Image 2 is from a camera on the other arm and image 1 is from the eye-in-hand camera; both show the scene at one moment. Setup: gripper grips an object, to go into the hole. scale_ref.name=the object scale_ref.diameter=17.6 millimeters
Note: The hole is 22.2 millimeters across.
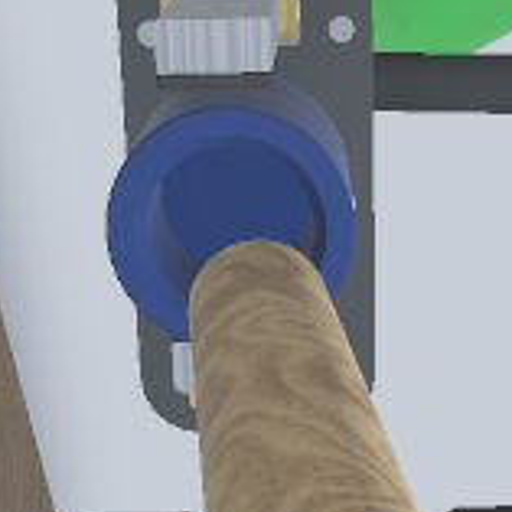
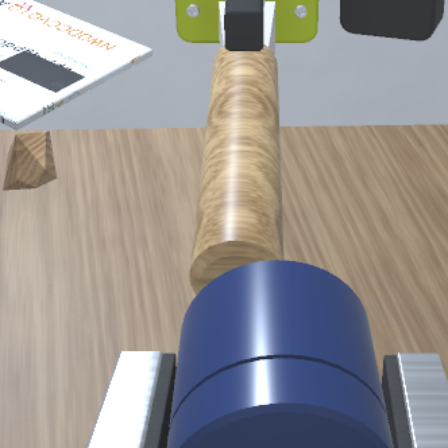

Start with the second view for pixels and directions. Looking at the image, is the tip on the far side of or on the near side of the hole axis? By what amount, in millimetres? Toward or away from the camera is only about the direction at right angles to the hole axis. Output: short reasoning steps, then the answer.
The second view: tip at (236, 284), hole at (275, 336)
The first view: tip at (257, 304), hole at (230, 232)
Let g be the gap along the axis, d the offset away from the second view's camera, and s the offset to the right in the second view
s ≈ -6.8 mm
In the second view it looks 9.6 mm out along the axis: 0.64 g - 0.77 d - 0.03 s = 9.6
In the first view it looks 5.2 mm across the axis (right is positive): -0.97 d - 0.24 s = 5.2
Solving: g = 10.3 mm, d = -3.7 mm
=> Near side, 3.7 mm

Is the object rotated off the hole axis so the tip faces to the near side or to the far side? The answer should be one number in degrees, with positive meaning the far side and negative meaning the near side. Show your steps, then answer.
Tip at (236, 284)
50 mm back along its center line: (242, 139)
If it were straight, that would be at (240, 157)
The difference has a component of 18.5 px to the near side
At about 3.77 px/mm, that's 18.5 / 3.77 = 4.9 mm
Its rear end leans asin(4.9 / 50) = 6° that way, so its tip points to the far side
=> 6

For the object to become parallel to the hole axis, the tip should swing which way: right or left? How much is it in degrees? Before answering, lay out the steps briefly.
Tip at (236, 284)
50 mm back along its center line: (242, 139)
If it were straight, that would be at (240, 157)
The difference has a component of 2.5 px right
At about 4.25 px/mm, that's 2.5 / 4.25 = 0.6 mm
Its rear end leans asin(0.6 / 50) = 1° that way, so its tip points left
=> Right, 1 degree
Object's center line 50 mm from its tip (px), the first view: (291, 445)
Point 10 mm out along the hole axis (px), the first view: (226, 251)
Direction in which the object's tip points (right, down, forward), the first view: [-0.10, -0.36, 0.93]
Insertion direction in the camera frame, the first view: [0.00, -0.38, 0.93]
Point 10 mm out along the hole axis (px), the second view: (274, 301)
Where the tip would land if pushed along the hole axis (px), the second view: (235, 320)
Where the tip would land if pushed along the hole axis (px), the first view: (260, 282)

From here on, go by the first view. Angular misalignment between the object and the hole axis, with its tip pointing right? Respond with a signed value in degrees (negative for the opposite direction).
-6

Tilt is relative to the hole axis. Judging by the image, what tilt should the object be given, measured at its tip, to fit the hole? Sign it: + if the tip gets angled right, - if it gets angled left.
6°
